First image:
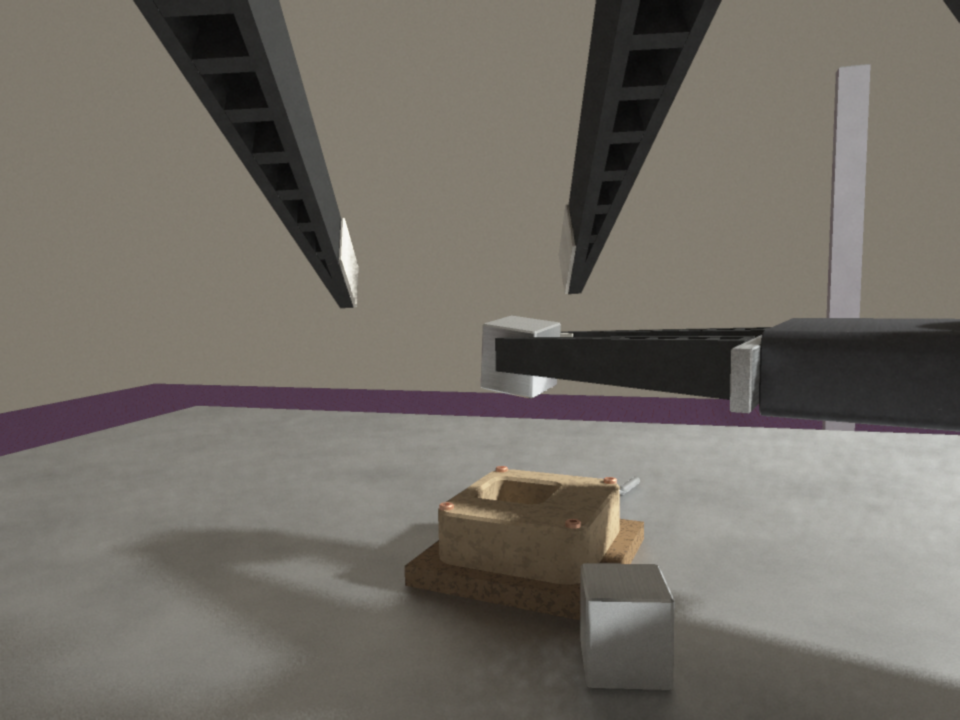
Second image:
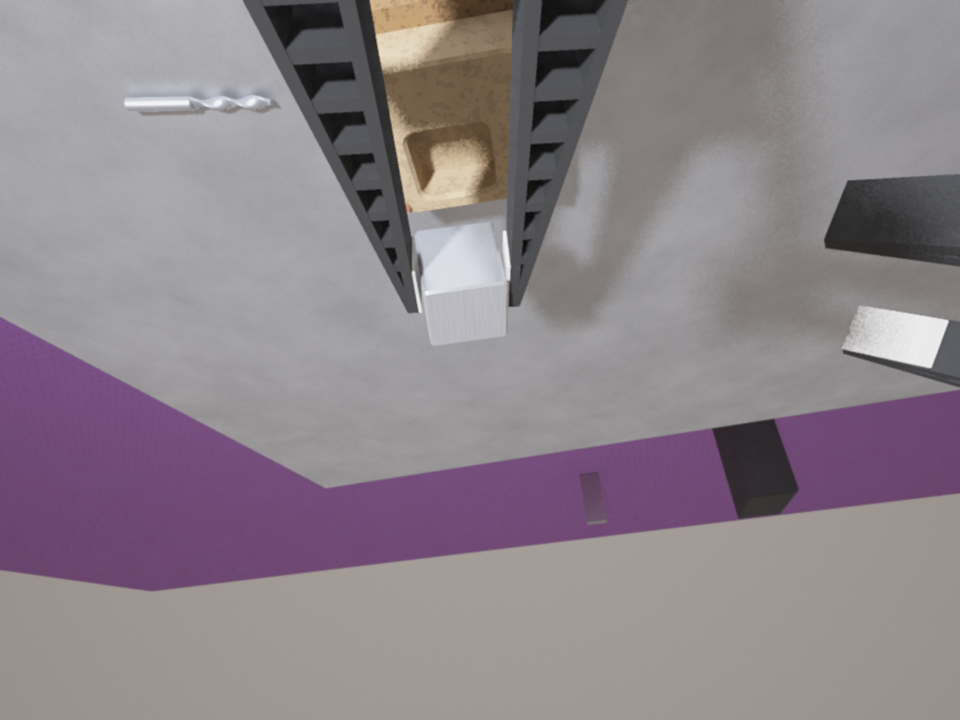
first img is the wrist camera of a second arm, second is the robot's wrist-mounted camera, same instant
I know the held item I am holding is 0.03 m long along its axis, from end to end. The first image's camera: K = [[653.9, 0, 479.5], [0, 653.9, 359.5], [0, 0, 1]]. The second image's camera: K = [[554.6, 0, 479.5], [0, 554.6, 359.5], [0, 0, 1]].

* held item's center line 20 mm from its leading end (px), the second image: (463, 294)
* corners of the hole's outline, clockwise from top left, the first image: (470, 495), (498, 476), (561, 483), (538, 504)
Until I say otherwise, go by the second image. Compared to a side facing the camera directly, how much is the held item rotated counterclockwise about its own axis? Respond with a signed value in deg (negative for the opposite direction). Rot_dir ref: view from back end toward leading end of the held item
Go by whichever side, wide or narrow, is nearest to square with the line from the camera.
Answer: -4
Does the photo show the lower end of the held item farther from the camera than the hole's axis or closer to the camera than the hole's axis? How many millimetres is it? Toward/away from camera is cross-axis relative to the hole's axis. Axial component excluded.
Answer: 1.4 mm closer
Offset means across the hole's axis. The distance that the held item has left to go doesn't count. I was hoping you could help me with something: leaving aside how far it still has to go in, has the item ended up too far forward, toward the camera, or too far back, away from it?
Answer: forward
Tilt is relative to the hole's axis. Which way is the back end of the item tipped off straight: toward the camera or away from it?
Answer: The back end is tipped toward the camera.
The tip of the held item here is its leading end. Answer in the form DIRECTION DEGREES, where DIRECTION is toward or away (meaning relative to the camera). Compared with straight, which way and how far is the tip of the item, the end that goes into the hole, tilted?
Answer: away 7
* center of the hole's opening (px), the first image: (516, 489)
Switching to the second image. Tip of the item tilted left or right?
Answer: Left
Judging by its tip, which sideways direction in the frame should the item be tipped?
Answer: Right
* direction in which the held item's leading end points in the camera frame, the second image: [-0.15, -0.79, 0.59]
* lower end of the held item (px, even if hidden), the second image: (456, 254)
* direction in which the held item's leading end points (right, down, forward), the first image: [-0.03, 0.97, 0.25]
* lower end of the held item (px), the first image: (519, 386)
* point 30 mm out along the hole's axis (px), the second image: (457, 218)
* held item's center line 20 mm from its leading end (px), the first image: (521, 344)
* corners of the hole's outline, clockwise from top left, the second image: (403, 136), (488, 122), (498, 188), (423, 199)
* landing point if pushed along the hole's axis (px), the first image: (520, 489)
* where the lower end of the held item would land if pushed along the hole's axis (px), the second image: (451, 161)
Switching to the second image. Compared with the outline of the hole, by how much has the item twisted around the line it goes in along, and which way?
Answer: Clockwise, 7°.
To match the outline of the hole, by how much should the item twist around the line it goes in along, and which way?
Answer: Anticlockwise, 7°.
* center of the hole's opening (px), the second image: (453, 164)
